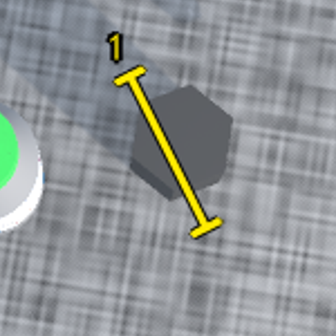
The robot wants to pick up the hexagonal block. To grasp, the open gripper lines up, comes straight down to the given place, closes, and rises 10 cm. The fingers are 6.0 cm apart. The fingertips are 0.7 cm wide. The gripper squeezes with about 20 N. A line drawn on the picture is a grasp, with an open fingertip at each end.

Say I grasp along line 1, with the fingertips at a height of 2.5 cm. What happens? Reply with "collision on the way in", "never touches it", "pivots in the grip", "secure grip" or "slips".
secure grip
